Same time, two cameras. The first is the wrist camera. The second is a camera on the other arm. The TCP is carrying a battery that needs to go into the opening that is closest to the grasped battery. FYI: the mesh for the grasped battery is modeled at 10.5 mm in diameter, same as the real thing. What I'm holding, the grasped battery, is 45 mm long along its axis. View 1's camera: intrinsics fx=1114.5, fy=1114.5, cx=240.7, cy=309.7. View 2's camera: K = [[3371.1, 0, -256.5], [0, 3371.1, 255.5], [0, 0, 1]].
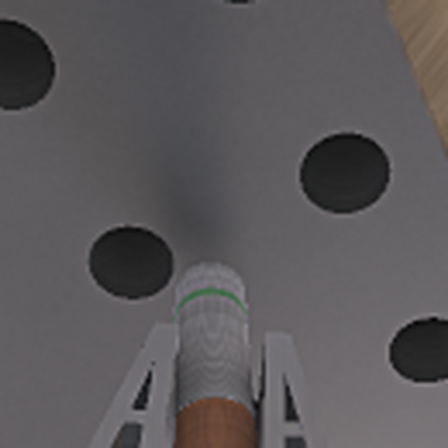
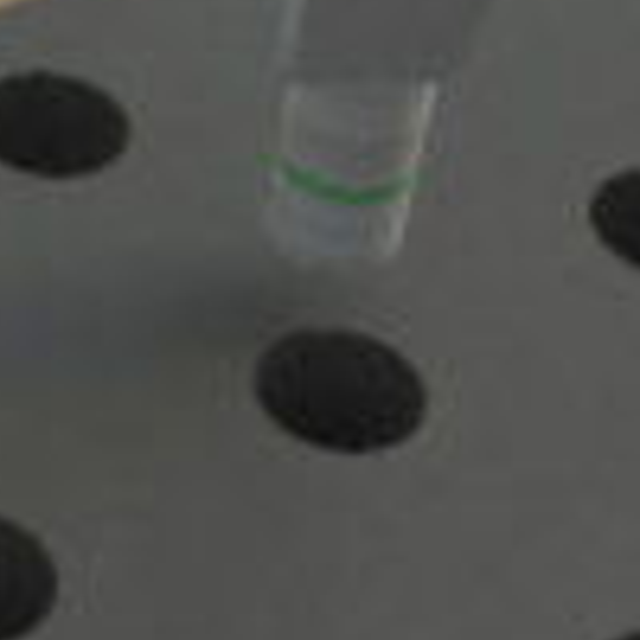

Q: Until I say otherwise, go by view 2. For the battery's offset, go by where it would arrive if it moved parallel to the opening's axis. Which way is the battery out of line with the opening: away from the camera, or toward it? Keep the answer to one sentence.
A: It is out of line away from the camera.

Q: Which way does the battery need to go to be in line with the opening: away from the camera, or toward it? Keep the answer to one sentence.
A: It needs to go toward the camera.

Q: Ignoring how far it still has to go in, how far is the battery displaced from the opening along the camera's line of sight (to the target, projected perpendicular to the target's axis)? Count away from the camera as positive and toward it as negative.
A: +12 mm

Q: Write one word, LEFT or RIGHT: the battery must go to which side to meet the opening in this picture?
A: RIGHT

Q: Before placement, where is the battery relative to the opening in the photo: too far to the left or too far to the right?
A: It's too far to the left.
